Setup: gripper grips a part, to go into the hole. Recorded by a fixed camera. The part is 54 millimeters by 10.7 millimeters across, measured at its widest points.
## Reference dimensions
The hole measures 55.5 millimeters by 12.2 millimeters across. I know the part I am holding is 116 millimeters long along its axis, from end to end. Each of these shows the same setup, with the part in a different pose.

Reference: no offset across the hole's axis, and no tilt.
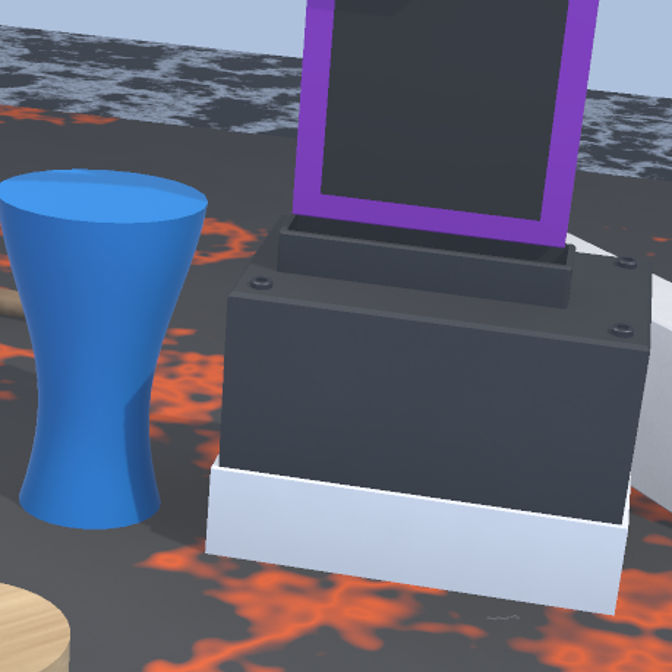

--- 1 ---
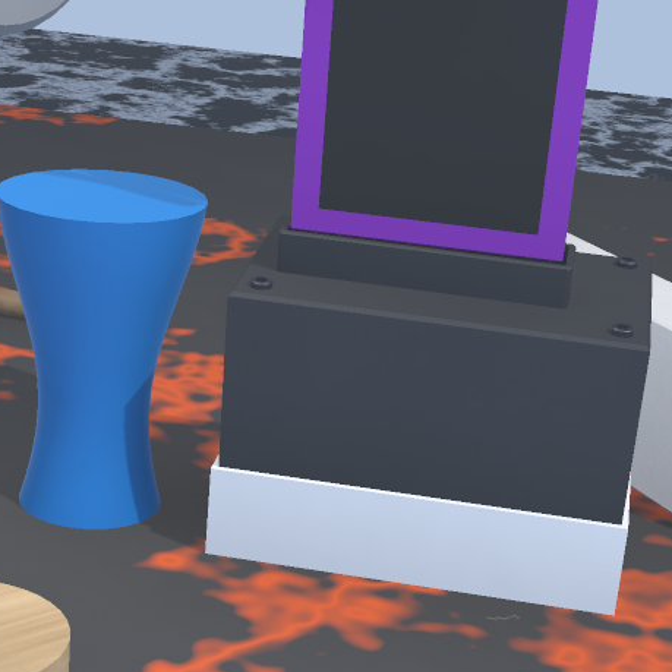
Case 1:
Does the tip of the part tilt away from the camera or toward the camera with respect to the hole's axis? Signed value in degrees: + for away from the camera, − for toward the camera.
-0.1

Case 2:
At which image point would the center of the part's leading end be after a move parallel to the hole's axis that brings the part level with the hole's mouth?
(428, 238)

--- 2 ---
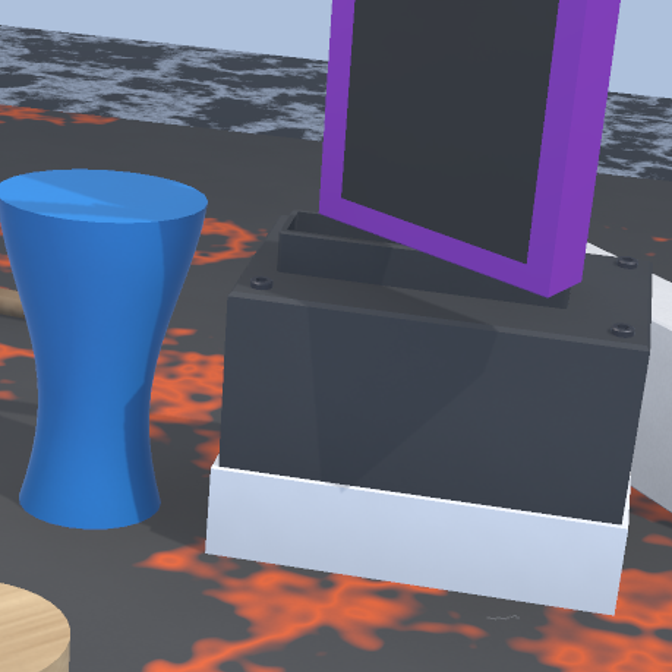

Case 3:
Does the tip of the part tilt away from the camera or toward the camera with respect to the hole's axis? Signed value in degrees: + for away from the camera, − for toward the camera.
2.7

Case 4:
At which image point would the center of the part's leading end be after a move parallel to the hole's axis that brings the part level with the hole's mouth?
(442, 273)

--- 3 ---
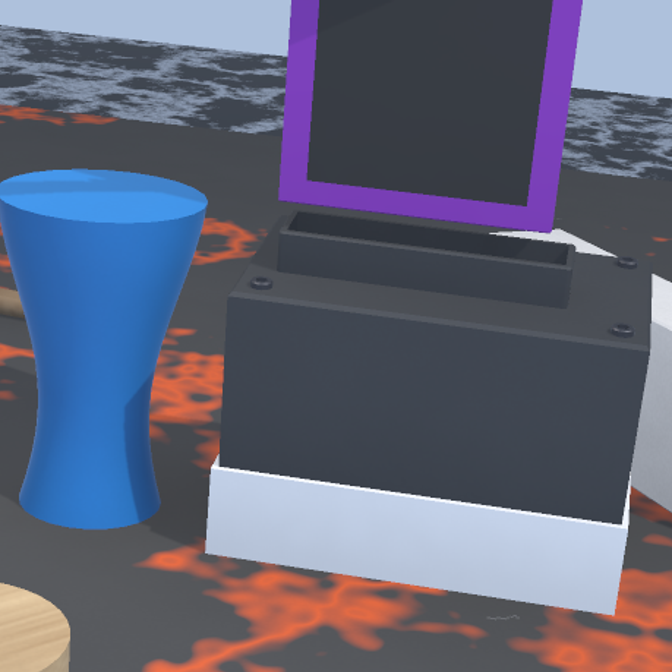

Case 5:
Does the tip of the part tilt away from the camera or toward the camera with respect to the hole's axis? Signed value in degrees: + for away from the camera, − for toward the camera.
0.0

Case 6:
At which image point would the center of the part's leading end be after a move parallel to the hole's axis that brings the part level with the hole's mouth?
(413, 235)

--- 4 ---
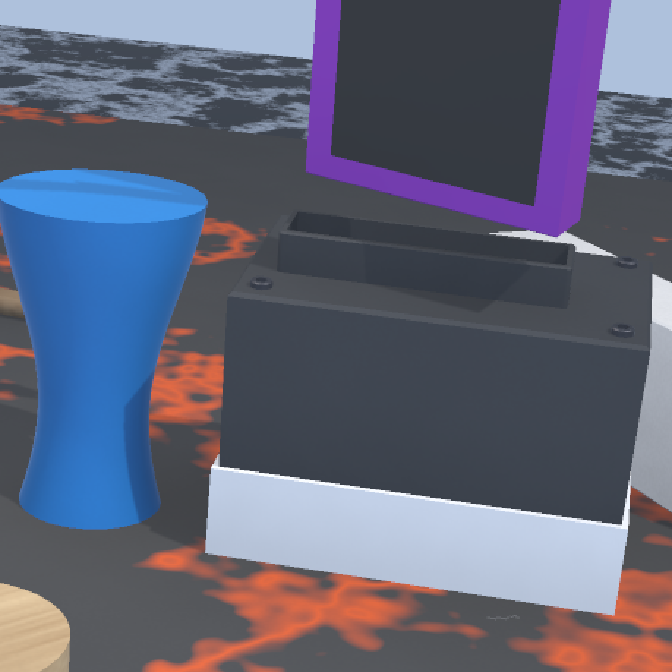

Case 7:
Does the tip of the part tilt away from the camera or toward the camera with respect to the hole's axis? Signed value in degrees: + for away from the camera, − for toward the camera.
2.9

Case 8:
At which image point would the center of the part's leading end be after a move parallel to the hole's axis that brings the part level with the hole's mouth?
(434, 250)

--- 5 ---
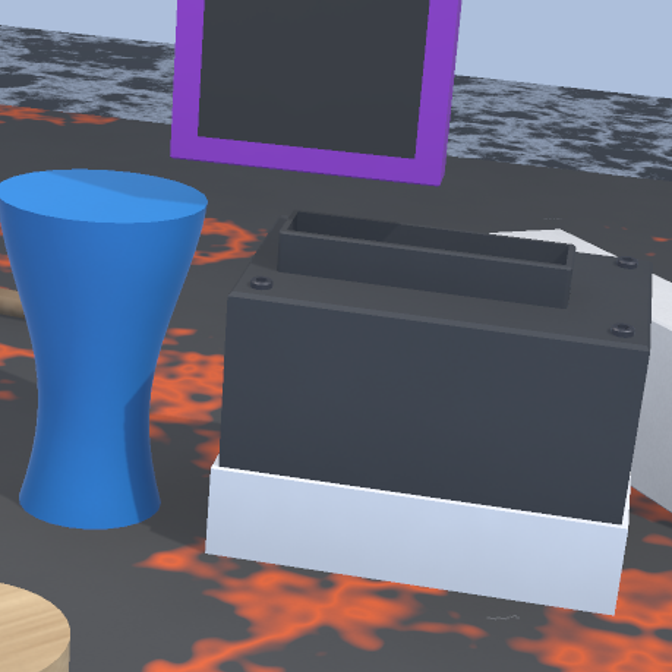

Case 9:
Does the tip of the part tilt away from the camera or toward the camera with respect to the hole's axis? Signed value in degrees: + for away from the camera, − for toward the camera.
-4.6

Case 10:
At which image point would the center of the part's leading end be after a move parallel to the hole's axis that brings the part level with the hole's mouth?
(304, 218)

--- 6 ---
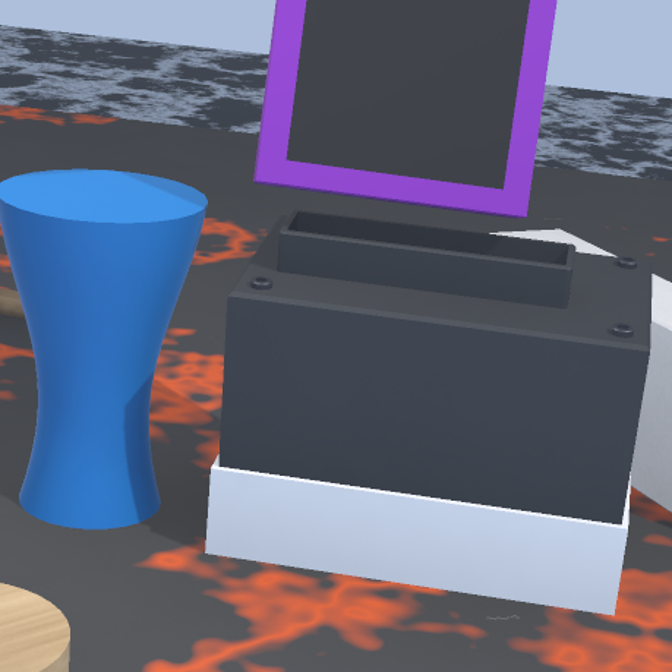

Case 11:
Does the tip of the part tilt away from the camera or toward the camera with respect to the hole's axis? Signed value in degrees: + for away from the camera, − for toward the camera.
-19.7

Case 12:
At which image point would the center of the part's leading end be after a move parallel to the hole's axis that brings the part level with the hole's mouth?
(385, 230)

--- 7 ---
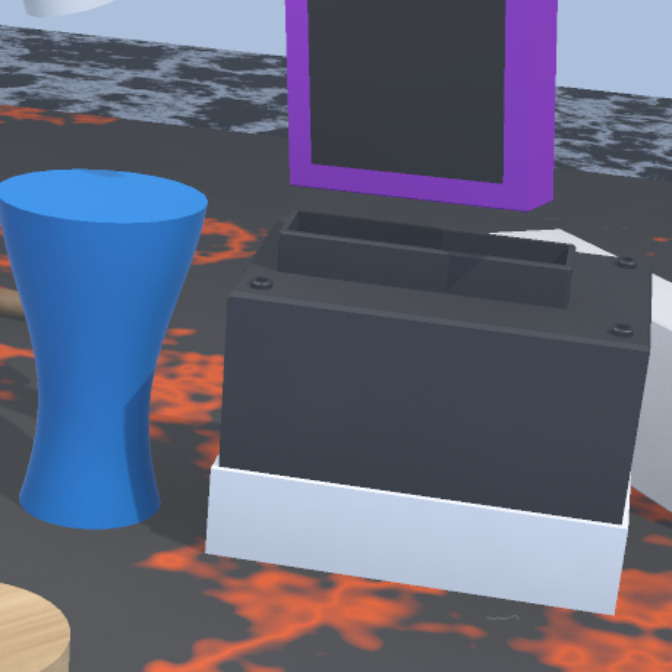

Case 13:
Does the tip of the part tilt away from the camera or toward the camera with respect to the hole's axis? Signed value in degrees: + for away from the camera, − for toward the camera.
-5.2

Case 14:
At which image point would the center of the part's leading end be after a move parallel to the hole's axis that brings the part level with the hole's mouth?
(413, 233)
